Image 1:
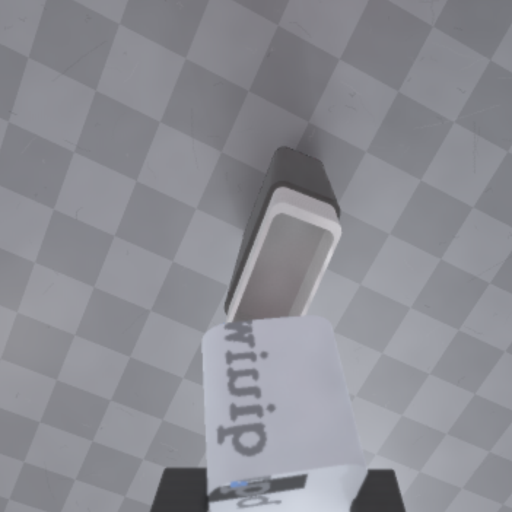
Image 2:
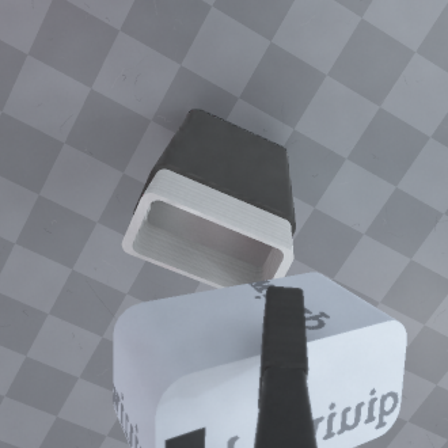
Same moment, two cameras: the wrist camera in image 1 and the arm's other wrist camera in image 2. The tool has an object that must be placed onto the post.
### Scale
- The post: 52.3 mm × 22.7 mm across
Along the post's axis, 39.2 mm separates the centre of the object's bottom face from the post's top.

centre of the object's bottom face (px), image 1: (265, 385)
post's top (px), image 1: (279, 286)
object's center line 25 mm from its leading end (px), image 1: (278, 489)
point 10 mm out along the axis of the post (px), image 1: (279, 300)
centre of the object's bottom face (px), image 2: (231, 338)
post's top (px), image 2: (209, 251)
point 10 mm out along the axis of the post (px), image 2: (205, 267)
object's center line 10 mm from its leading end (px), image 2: (249, 357)
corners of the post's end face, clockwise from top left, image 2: (144, 189), (297, 252), (267, 307), (118, 250)
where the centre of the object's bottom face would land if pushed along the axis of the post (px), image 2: (239, 261)
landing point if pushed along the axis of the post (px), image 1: (270, 315)
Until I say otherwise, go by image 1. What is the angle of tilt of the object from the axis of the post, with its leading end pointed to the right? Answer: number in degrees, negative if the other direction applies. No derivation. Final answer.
-10
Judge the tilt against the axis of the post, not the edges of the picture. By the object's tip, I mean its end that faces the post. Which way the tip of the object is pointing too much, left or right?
It points too much to the left.
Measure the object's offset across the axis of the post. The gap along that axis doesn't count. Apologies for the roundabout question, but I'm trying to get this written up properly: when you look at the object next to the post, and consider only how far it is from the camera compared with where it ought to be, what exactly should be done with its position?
Move it closer to the camera
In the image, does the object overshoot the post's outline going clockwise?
No.
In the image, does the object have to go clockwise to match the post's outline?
Yes.
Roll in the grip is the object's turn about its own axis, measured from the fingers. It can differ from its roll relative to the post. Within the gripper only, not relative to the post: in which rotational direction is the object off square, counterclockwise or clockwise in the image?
Clockwise
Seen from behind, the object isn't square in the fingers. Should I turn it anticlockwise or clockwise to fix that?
anticlockwise
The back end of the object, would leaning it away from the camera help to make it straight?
No
